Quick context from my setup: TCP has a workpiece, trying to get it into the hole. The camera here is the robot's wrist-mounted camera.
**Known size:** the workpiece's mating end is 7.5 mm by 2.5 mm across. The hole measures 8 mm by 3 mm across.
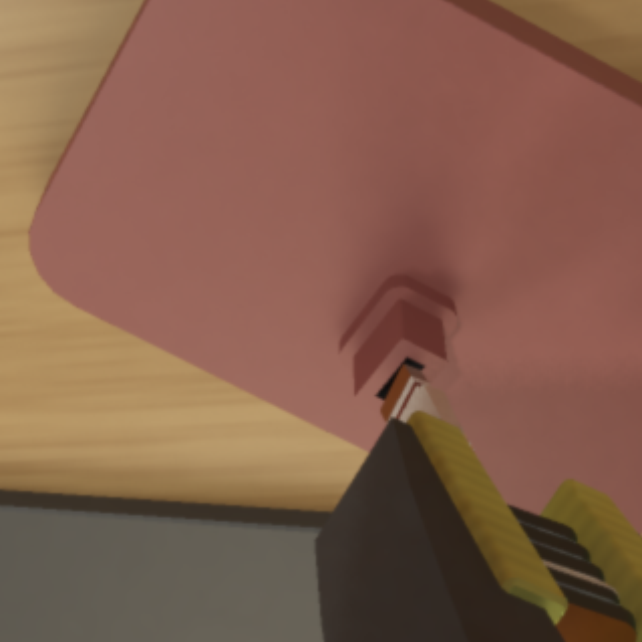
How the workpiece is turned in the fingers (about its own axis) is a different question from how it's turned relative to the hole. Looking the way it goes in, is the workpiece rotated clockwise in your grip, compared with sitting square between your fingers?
No
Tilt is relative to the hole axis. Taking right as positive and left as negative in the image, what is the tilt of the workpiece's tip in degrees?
-12°
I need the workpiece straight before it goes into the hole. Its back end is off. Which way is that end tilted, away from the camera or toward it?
Toward the camera.
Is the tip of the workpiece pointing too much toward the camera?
No
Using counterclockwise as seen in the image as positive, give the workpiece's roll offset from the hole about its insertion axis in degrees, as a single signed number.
5
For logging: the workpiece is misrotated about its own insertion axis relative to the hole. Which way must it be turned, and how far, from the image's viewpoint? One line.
clockwise 5 degrees
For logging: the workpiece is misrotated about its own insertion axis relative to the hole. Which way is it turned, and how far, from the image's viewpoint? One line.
counterclockwise 5 degrees
